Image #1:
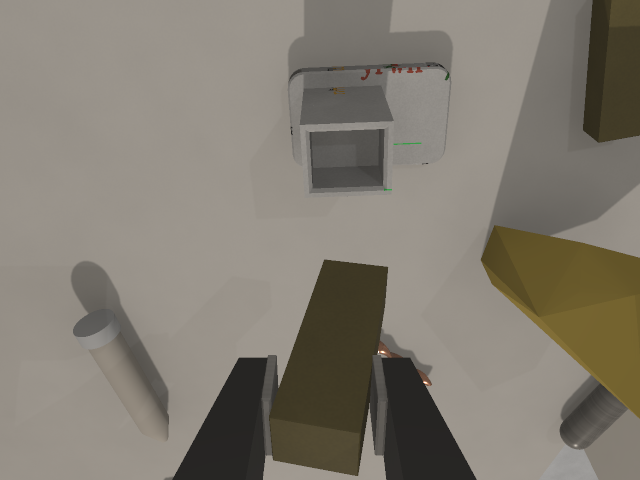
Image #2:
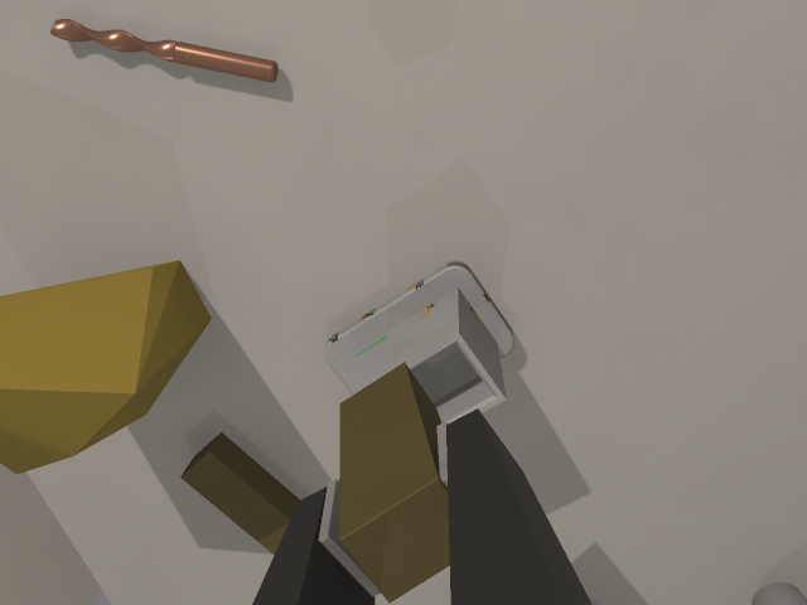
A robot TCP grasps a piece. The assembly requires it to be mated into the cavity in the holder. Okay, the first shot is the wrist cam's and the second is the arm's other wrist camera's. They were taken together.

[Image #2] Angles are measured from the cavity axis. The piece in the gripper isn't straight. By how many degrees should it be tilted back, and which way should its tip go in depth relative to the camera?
8°, tip toward the camera
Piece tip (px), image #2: (388, 405)

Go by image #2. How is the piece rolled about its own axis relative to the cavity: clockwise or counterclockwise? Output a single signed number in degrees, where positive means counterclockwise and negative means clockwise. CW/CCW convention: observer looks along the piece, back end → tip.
-2

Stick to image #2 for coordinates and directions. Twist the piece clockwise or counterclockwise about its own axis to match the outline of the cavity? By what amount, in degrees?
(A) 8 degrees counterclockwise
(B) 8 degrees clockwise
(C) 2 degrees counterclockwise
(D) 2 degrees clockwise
C
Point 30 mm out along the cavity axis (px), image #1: (351, 199)
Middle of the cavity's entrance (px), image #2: (441, 391)

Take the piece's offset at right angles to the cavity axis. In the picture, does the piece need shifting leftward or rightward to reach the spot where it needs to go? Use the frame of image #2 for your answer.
It needs shifting rightward.

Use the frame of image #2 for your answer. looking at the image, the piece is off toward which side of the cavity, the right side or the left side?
the left side
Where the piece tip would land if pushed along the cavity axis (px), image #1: (349, 215)

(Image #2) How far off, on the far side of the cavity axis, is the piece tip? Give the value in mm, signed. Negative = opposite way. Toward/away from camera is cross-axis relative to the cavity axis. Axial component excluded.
-17.4
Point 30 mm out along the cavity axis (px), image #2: (439, 441)

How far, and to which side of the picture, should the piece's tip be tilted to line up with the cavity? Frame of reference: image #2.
9° to the right
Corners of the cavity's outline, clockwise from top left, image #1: (309, 133), (384, 130), (383, 187), (312, 190)
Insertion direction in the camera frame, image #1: [0.00, -0.53, 0.85]
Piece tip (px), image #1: (355, 282)
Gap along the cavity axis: 42.9 mm
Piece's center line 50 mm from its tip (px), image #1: (323, 410)
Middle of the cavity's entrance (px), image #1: (347, 161)
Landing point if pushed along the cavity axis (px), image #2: (401, 339)
